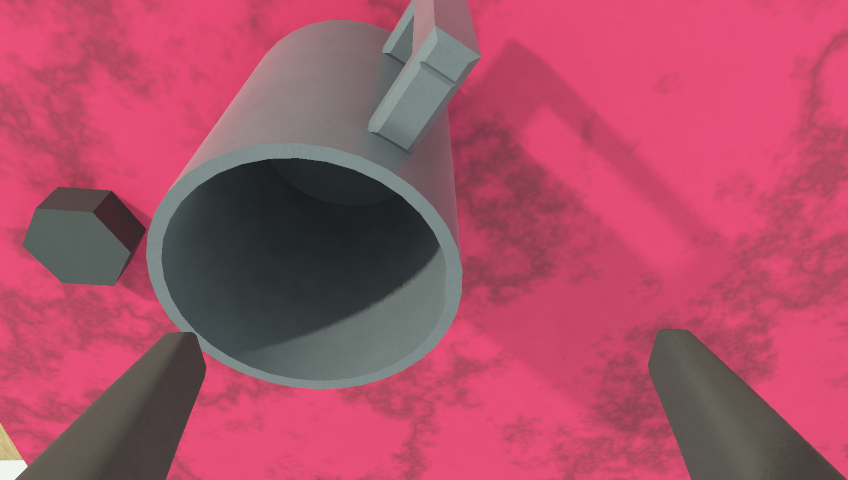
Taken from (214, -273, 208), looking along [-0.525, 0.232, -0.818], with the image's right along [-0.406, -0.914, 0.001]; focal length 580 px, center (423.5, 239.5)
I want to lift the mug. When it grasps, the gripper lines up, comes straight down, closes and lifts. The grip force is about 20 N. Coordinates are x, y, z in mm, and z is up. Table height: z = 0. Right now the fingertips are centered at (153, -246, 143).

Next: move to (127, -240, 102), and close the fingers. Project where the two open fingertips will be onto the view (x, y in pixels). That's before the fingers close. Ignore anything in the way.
(296, 304) and (590, 302)

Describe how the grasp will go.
The fingers miss it, and close on air.

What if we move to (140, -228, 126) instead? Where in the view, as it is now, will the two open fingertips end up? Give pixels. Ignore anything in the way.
(190, 355) and (546, 353)

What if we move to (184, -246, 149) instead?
(28, 222) and (617, 218)

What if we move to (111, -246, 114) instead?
(347, 377) and (648, 375)
